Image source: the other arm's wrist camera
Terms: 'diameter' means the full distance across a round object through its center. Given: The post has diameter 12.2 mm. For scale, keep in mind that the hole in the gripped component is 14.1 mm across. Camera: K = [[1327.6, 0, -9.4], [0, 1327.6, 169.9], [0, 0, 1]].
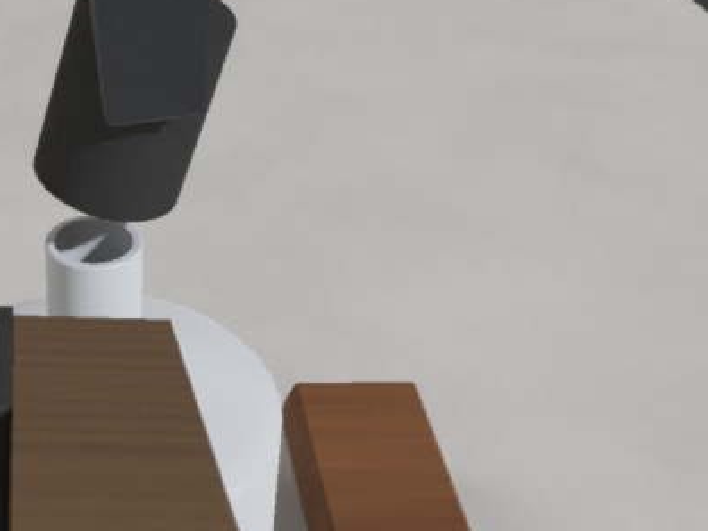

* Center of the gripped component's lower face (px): [105, 179]
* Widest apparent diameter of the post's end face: 97 px
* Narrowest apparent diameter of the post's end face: 54 px
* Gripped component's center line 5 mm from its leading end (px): [115, 146]
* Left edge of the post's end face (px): [45, 240]
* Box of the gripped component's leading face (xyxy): [32, 139, 177, 223]
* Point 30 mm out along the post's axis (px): [92, 21]
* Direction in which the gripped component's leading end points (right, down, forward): [-0.20, 0.83, 0.53]
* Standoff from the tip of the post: 7 mm
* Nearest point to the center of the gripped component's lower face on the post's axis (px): [93, 191]
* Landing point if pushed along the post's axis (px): [105, 228]
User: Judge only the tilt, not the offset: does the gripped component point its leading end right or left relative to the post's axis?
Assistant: Left
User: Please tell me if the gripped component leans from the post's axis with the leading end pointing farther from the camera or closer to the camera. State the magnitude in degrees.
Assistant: 1.0° farther
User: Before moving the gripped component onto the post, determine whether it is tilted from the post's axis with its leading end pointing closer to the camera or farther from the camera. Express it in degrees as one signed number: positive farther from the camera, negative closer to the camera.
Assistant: +1.0
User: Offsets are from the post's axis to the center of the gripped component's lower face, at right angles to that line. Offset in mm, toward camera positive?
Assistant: -3 mm
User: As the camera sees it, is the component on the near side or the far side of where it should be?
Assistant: the far side
